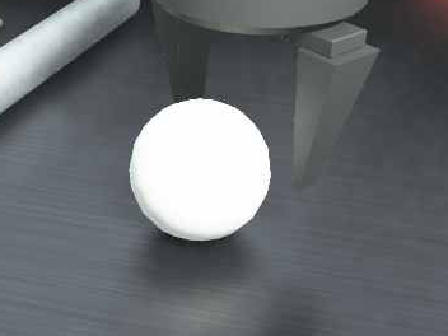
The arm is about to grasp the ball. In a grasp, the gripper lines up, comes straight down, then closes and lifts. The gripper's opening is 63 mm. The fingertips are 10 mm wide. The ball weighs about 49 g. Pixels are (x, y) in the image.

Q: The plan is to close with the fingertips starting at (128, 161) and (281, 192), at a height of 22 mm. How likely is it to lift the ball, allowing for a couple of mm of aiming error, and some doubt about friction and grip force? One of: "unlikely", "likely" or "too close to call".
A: likely
